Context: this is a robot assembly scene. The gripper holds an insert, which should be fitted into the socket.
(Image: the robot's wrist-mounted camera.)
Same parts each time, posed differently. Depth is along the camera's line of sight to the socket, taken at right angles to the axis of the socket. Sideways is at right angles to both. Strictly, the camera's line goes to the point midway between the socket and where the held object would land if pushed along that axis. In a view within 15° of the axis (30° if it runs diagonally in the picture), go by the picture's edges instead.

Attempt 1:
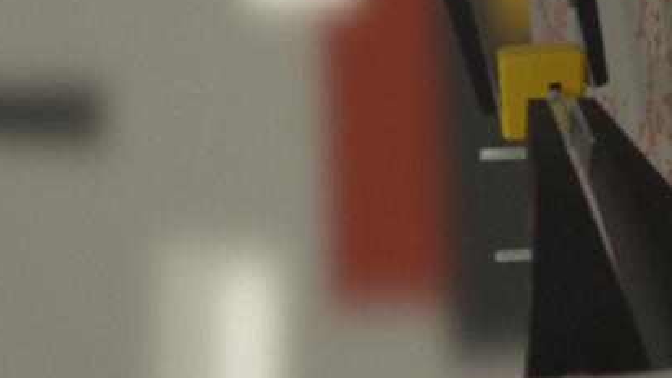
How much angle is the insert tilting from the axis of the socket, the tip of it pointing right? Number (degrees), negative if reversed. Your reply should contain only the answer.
1

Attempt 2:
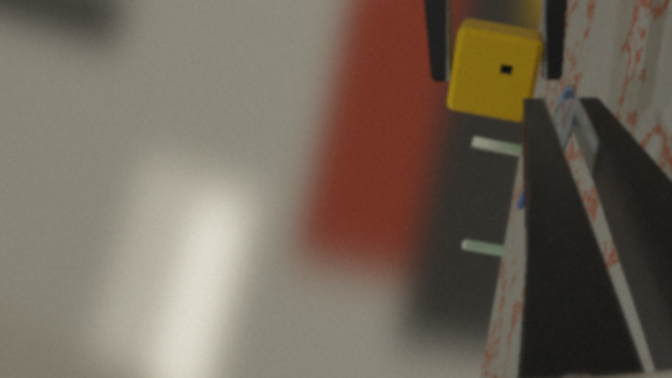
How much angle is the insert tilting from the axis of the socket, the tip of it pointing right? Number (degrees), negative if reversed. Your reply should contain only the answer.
7

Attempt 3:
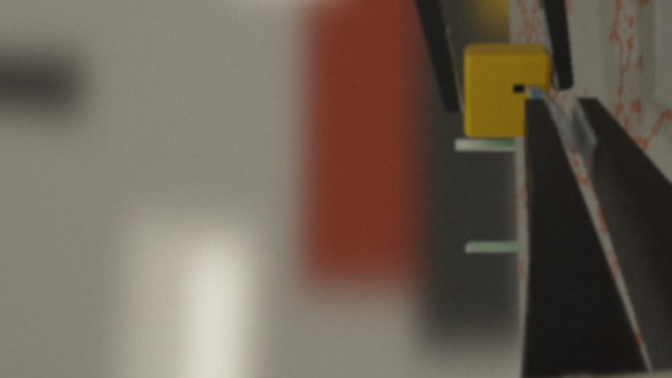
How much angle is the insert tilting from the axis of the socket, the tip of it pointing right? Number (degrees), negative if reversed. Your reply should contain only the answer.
-9

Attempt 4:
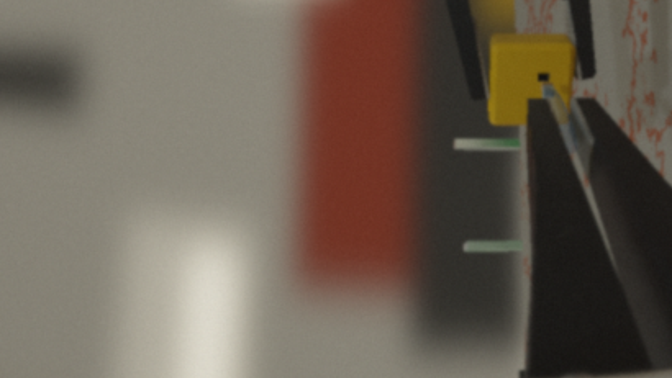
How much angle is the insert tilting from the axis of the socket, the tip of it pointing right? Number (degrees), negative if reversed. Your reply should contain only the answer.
0

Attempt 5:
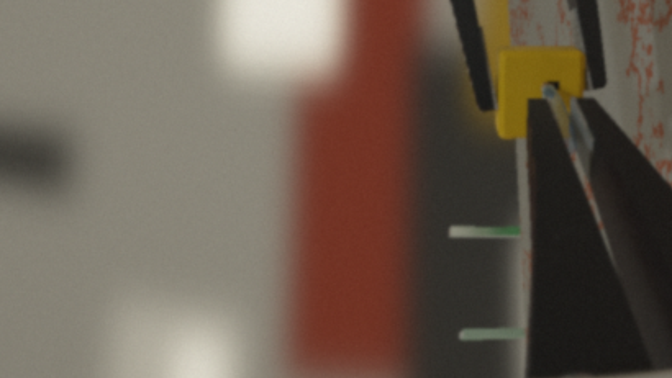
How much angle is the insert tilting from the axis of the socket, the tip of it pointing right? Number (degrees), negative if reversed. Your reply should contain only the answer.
1

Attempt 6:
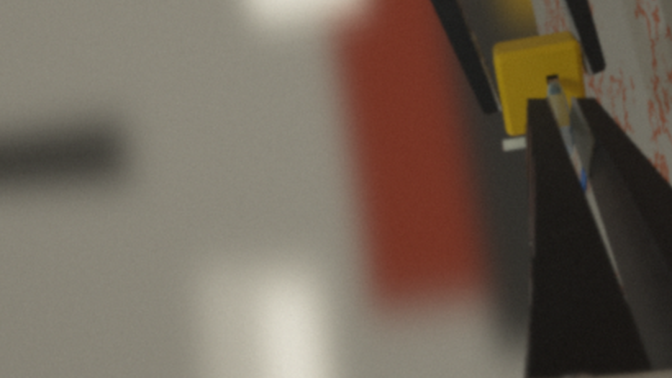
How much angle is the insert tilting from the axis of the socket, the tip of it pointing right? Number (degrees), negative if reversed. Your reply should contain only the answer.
5

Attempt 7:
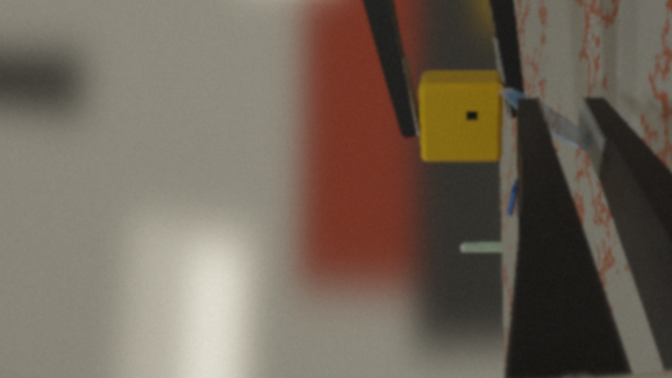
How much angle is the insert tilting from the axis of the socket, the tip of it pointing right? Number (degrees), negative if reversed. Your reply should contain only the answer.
-25

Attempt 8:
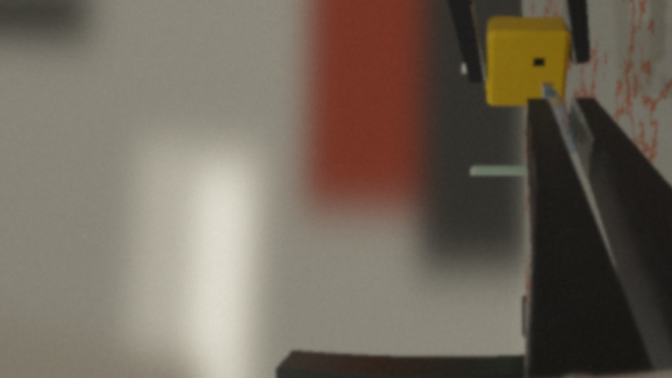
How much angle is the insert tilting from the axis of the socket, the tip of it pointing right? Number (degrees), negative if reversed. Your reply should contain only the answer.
-3
